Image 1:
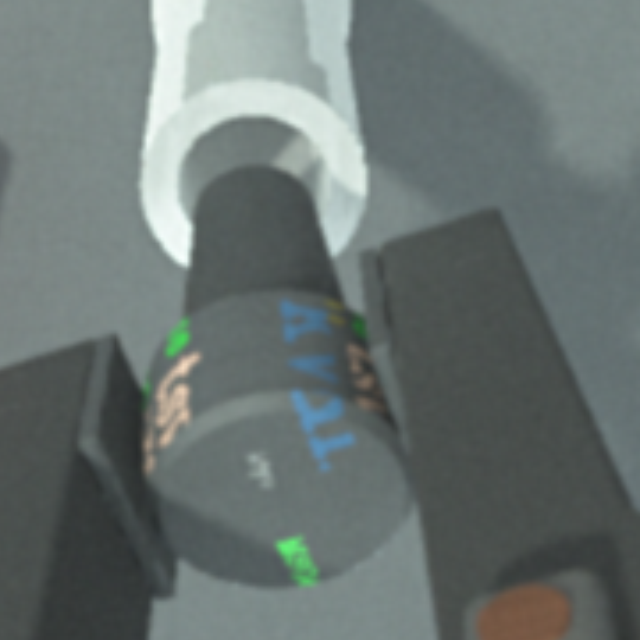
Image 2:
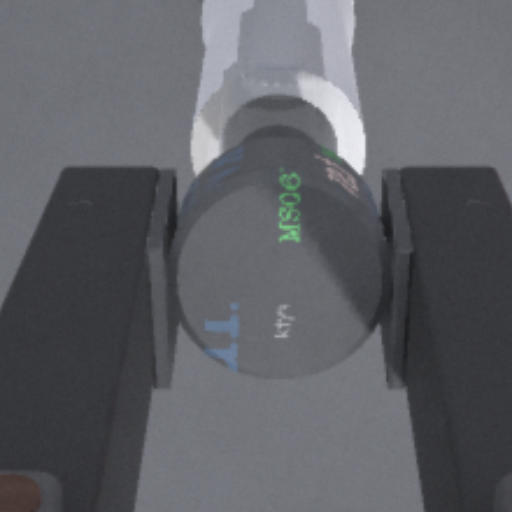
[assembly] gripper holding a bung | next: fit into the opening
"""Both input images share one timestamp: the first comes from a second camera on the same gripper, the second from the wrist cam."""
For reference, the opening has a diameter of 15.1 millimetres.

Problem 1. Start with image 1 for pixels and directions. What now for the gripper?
Tilt the bung's tail end 3° left and 8° toward the camera, pivoting on its tip. Then guide it straight in.
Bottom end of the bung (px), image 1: (254, 217)
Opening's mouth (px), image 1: (253, 187)
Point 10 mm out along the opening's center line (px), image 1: (254, 233)
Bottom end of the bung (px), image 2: (277, 172)
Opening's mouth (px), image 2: (278, 150)
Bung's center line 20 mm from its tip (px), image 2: (278, 221)
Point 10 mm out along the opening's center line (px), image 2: (278, 183)
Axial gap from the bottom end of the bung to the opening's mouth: 0.67 cm
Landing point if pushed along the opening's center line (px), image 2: (277, 150)
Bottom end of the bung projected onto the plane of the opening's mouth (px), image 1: (254, 187)
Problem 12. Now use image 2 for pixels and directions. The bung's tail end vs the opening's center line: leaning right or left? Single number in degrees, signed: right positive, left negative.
0
